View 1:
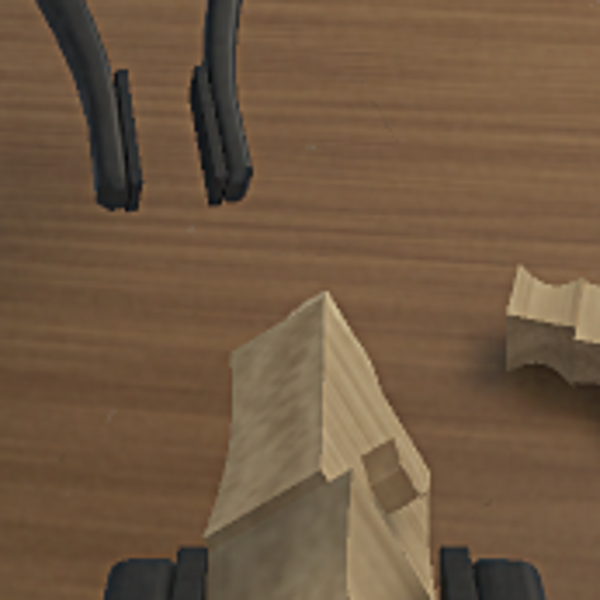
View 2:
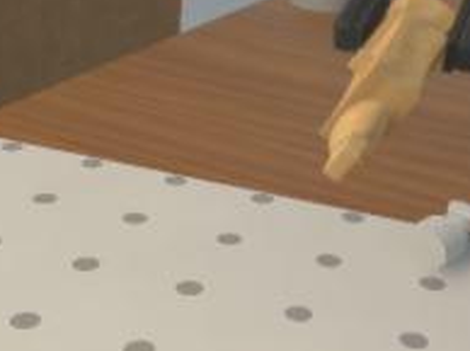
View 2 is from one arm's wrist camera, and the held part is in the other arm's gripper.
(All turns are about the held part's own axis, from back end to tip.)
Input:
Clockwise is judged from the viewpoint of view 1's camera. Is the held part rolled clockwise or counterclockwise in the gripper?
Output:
counterclockwise
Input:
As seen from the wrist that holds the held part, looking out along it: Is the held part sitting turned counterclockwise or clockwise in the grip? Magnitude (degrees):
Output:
31° counterclockwise
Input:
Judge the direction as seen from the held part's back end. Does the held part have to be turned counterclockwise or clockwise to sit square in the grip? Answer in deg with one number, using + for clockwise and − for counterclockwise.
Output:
31
